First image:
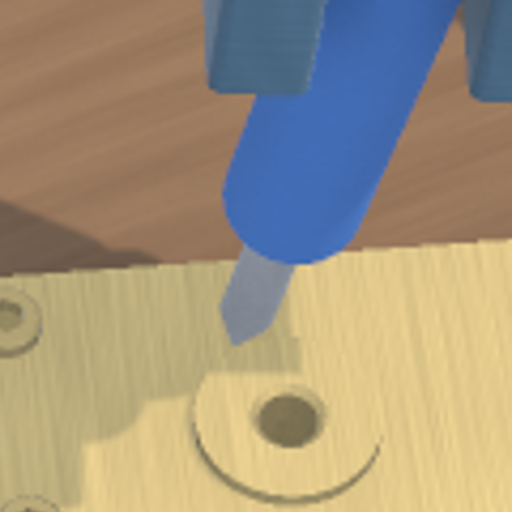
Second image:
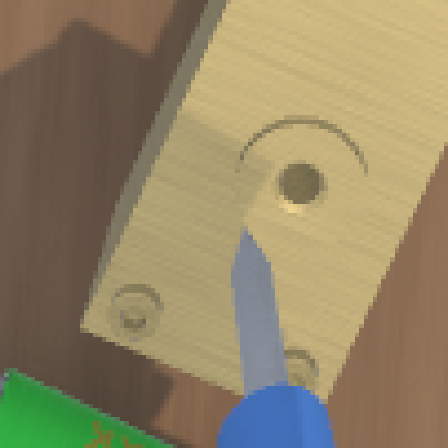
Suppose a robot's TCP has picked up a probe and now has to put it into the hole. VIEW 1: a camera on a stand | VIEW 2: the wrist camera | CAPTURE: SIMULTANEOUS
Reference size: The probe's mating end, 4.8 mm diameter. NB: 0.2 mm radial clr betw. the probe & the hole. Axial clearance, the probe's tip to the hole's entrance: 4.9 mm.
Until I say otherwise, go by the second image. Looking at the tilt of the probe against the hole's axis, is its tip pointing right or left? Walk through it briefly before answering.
Tip at [245, 230]
30 mm back along its center line: [272, 429]
If it were straight, that would be at [211, 433]
The difference has a component of 59.5 px right
At about 9.63 px/mm, that's 59.5 / 9.63 = 6.2 mm
Its tail end leans asin(6.2 / 30) = 12° that way, so its tip points left
So: Left
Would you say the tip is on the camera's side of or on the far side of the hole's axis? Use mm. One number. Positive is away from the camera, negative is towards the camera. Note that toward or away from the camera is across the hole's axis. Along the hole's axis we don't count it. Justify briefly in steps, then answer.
The second image: tip at [245, 230], hole at [300, 188]
The first image: tip at [234, 341], hole at [288, 415]
Let g be the gap along the axis, d the offset away from the second image's camera, and s the offset to the right in the second image
s ≈ -6.1 mm
In the second image it looks 5.1 mm out along the axis: 0.57 g + 0.82 d + 0.02 s = 5.1
In the first image it looks 5.9 mm out along the axis: 0.53 g - 0.41 d - 0.74 s = 5.9
Solving: g = 4.9 mm, d = 3.0 mm
So: +3.0
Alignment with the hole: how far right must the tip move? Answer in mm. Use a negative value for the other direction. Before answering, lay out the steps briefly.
Tip at [245, 230], hole at [300, 188]
Gap along the axis ≈ 4.9 mm
Pushed straight in, it lands at [249, 204]
Its miss has a component of 48.3 px left
Scale that way ≈ 7.87 px/mm
Offset = 48.3 / 7.87 = 6.1 mm
So: +6.1
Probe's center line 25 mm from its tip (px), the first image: [280, 229]
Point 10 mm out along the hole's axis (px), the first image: [296, 354]
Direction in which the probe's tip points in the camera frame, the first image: [-0.10, 0.35, 0.93]
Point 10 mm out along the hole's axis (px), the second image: [293, 244]
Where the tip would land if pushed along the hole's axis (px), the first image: [231, 371]
